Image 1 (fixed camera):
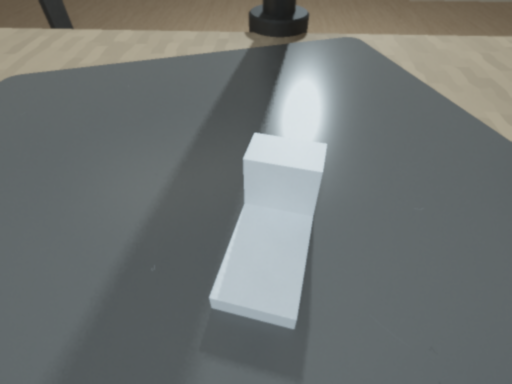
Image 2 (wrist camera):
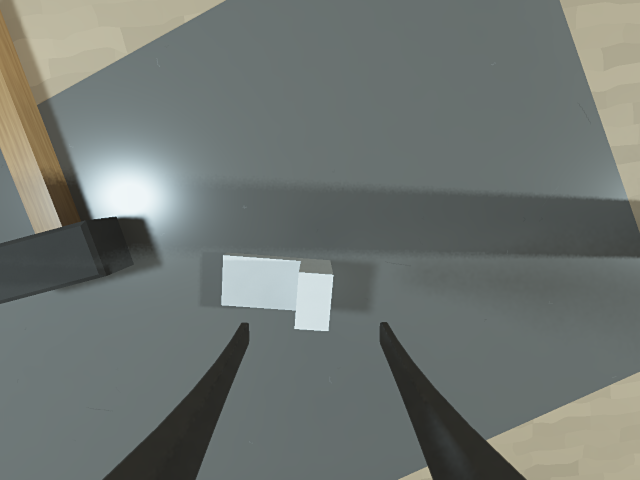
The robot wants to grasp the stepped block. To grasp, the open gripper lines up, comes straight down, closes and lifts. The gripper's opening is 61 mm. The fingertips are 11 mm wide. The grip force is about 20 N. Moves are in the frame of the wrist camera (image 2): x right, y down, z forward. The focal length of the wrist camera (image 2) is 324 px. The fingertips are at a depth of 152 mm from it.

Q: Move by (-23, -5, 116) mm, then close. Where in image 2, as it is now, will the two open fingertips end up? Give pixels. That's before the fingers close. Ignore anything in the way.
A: (252, 286) and (326, 286)

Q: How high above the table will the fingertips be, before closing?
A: 17 mm

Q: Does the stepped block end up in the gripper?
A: No

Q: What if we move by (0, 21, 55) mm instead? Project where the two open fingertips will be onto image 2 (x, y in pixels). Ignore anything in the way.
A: (268, 340) and (363, 339)
